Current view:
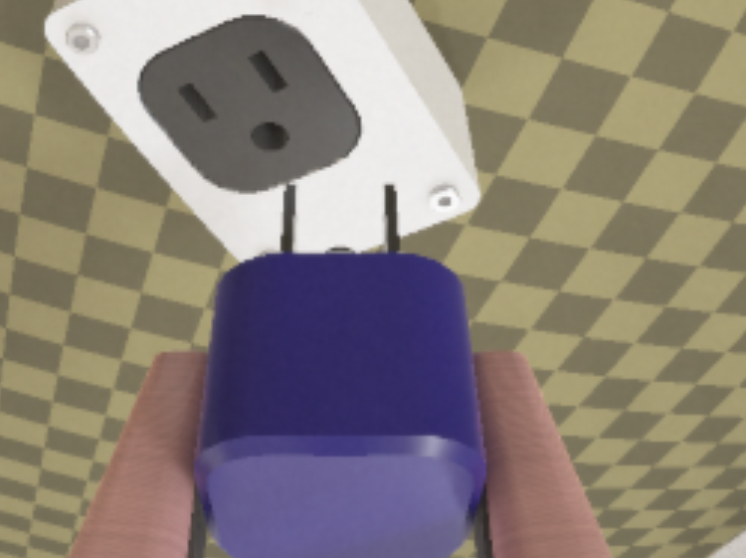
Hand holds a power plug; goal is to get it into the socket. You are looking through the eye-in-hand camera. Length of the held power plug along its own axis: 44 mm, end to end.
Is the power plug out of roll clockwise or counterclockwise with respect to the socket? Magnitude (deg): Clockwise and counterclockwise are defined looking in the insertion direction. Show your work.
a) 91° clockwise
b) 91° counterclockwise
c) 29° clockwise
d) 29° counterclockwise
Across its tip, its midline runs from (287, 225) to (393, 225)
Matched to the socket, that would run from (294, 242) to (387, 208)
So it's rolled about 29° clockwise
=> c

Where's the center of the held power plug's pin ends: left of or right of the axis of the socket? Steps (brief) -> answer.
Tip at (340, 226), socket at (249, 111)
Gap along the axis ≈ 22.2 mm
Pushed straight in, it lands at (340, 122)
Its miss has a component of 90.8 px right
Scale that way ≈ 6.54 px/mm
Offset = 90.8 / 6.54 = 13.9 mm
=> Right
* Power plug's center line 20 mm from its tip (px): (340, 344)
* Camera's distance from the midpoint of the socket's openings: 13.8 cm
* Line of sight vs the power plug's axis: 46°
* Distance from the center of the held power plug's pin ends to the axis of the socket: 13.9 mm
